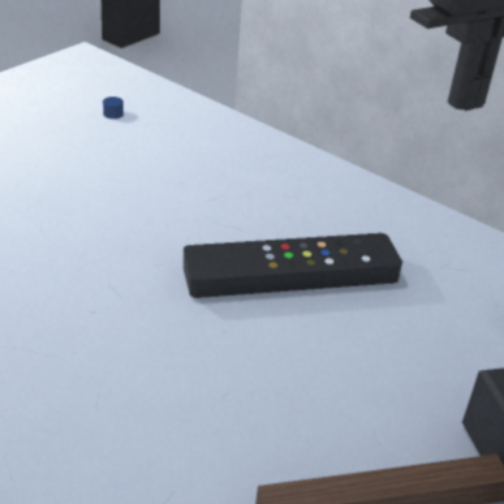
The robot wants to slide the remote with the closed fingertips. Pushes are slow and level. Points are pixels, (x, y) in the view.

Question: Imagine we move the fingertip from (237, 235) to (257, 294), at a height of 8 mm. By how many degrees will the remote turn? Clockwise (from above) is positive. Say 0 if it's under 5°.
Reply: -38
